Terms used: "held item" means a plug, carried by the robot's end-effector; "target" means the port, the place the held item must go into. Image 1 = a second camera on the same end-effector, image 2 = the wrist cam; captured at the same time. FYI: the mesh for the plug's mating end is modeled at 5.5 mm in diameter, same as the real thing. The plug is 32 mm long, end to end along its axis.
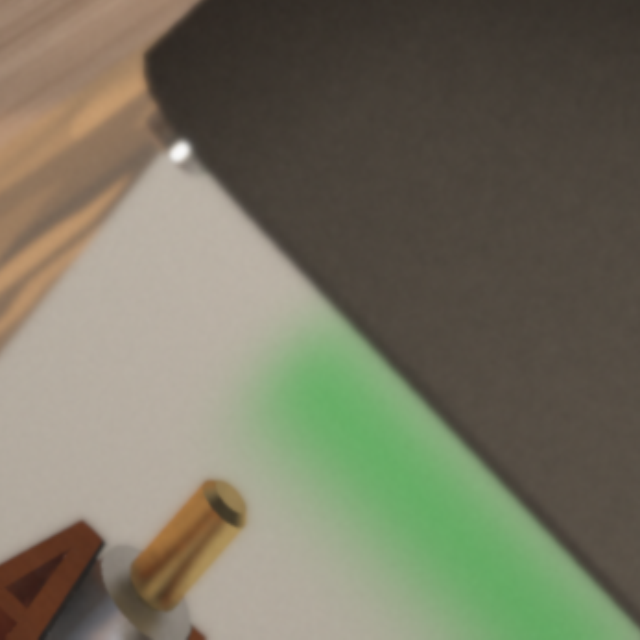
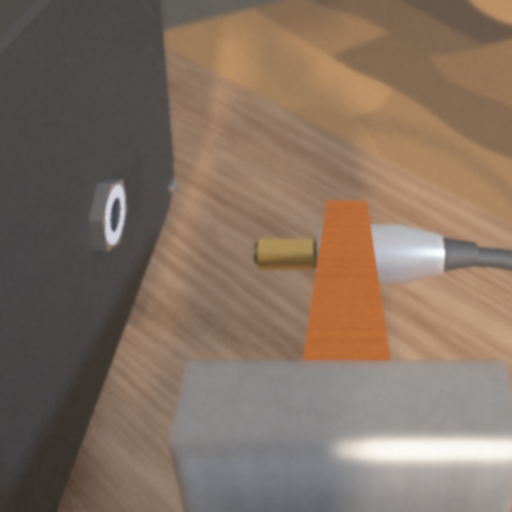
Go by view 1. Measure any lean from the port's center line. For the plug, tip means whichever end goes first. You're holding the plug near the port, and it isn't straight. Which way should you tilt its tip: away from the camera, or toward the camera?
away

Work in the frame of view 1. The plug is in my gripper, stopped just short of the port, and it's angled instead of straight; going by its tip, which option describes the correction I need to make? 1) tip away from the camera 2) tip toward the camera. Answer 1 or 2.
1

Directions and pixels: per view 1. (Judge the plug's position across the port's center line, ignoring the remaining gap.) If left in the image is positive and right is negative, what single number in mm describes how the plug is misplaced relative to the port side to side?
+5 mm

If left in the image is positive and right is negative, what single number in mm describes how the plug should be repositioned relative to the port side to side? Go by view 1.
-5 mm

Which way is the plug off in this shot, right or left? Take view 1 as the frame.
It's off to the left.

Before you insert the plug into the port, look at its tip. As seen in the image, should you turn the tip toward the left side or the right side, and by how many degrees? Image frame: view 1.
The right side, 3.1 degrees

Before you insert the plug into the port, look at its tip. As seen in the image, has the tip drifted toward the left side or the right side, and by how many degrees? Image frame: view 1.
The left side, 3.1 degrees

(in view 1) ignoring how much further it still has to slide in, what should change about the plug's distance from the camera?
make it farther

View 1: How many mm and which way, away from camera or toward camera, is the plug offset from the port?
2 mm toward the camera.
